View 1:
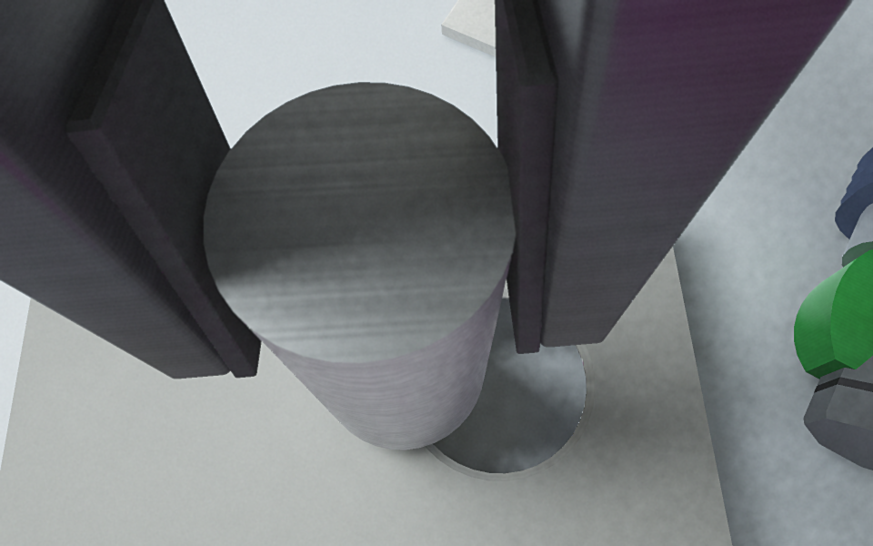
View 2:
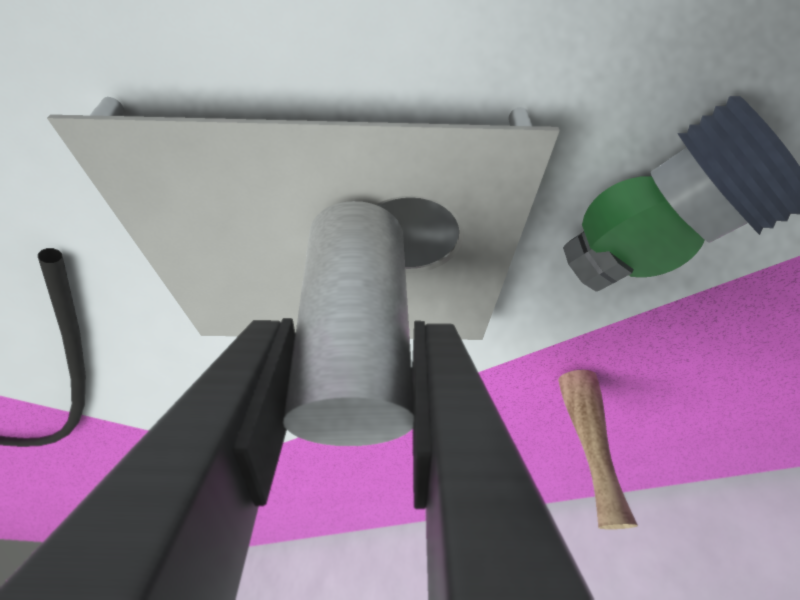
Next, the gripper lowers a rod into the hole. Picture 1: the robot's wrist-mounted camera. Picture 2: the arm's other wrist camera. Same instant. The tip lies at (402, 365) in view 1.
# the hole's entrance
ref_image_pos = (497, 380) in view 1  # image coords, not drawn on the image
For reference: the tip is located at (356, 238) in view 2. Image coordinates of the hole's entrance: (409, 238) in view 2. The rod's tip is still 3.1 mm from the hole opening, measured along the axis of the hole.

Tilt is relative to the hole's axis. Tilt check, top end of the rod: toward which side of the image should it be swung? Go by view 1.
Left

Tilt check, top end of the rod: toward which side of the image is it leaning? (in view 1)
Right

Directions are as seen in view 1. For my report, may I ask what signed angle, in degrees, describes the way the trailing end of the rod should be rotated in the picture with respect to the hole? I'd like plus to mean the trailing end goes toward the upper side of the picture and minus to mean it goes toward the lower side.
-2°

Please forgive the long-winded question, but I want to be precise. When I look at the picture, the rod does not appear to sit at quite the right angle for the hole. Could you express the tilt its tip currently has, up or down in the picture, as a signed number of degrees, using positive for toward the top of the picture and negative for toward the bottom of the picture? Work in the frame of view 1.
-2°

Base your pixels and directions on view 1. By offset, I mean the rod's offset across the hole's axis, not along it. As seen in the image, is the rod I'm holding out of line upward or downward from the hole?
upward
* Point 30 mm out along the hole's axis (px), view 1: (504, 332)
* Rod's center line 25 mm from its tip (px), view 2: (354, 308)
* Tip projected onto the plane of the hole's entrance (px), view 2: (357, 230)
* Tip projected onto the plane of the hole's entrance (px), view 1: (404, 369)

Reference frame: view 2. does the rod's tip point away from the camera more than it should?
yes

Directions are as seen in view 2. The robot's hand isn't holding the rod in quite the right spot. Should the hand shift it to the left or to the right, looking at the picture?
It should shift it to the right.

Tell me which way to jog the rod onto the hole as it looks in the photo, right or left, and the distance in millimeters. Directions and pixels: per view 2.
Right, 15.4 millimeters
